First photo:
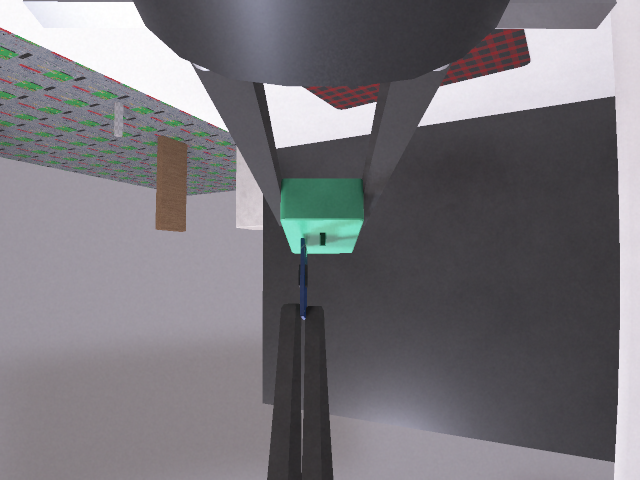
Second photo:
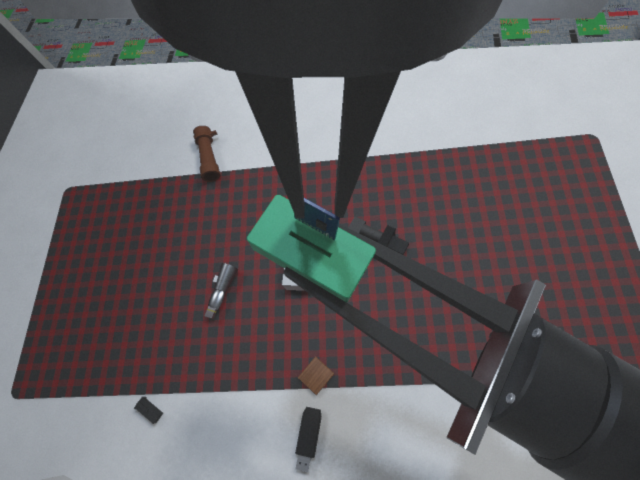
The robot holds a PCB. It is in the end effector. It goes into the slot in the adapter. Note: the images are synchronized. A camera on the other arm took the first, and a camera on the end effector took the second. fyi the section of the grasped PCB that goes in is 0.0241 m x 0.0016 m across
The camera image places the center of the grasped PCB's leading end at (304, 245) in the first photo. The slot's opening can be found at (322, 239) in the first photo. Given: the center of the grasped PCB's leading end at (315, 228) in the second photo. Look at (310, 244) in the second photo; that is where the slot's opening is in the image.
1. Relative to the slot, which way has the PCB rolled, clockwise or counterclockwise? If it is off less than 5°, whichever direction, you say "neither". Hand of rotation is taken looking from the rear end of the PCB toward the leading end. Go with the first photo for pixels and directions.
neither
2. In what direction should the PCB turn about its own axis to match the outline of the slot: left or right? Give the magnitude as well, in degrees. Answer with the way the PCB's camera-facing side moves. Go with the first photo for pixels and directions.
Right, 1°
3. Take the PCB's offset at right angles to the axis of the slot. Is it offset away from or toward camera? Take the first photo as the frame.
Away
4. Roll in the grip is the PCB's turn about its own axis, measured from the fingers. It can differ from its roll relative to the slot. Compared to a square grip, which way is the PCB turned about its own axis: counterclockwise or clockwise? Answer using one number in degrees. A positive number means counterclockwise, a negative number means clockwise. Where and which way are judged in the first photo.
-30
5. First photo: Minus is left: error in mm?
-8.1 mm
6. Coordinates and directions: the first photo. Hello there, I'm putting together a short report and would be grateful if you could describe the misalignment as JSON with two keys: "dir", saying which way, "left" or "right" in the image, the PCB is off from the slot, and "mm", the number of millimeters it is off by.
{"dir": "left", "mm": 8.1}
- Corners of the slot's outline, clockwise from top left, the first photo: (320, 232), (325, 232), (325, 245), (320, 245)
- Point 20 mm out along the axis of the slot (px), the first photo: (323, 285)
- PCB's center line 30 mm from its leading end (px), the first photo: (303, 314)
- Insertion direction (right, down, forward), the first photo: [0.00, -0.97, 0.24]
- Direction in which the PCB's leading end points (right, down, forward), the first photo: [0.00, -0.96, 0.27]
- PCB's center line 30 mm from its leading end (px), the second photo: (315, 207)
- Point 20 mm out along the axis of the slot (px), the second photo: (309, 231)
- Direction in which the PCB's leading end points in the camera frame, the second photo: [-0.04, 0.30, 0.95]
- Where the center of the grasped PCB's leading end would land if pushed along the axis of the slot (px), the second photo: (315, 229)
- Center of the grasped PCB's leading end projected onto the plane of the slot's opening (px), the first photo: (304, 240)
